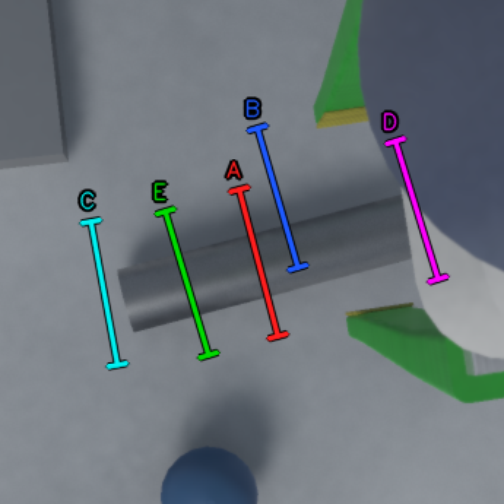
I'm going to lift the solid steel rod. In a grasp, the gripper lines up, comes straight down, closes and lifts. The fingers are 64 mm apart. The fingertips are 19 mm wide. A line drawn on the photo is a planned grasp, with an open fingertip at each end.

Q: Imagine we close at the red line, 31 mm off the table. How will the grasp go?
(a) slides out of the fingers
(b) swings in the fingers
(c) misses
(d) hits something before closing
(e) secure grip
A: c
